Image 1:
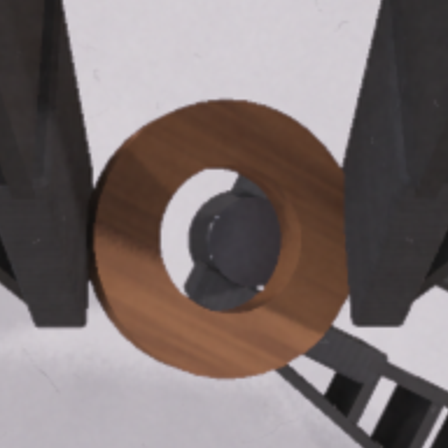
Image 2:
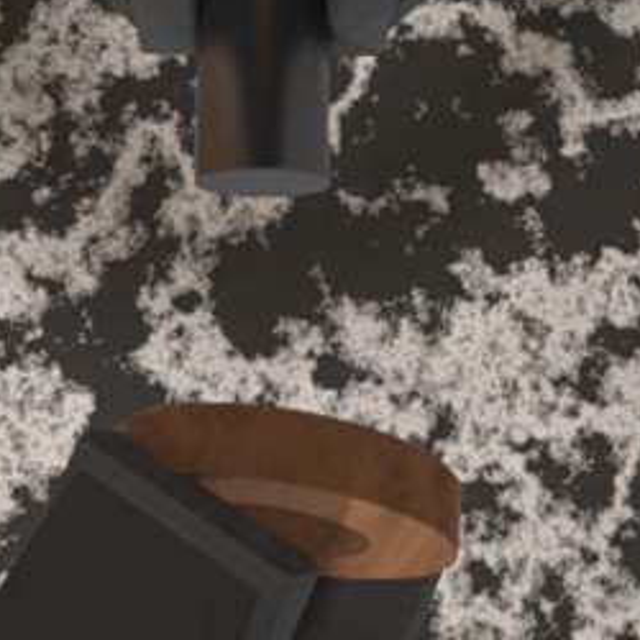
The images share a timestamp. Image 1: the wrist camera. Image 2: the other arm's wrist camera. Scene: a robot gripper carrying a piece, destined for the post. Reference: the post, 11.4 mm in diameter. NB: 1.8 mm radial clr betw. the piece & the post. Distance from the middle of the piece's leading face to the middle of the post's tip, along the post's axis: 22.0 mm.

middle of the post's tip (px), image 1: (254, 242)
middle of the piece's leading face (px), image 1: (215, 240)
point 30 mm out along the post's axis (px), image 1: (271, 243)
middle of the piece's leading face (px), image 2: (285, 463)
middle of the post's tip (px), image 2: (262, 183)
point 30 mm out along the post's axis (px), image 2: (261, 577)
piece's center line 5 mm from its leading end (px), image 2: (276, 527)
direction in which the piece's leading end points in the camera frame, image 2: [0.16, -0.80, 0.58]
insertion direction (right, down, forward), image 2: [0.01, -0.94, 0.34]
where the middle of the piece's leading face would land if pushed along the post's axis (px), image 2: (284, 196)
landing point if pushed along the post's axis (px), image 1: (212, 239)

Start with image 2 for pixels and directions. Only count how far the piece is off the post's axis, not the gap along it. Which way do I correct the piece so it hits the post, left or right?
left

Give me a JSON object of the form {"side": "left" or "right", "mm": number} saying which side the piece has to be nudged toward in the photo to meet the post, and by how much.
{"side": "left", "mm": 1.9}

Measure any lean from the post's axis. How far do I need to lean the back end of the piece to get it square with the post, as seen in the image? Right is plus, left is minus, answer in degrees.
8°

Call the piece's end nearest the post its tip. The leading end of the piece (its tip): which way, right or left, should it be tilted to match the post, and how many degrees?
Left, 8°

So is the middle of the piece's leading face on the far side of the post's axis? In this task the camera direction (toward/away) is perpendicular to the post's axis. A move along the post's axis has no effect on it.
yes

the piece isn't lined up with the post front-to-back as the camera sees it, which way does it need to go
forward, toward the camera

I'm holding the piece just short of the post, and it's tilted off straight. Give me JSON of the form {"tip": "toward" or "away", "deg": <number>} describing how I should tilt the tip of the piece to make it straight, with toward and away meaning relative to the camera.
{"tip": "toward", "deg": 16}
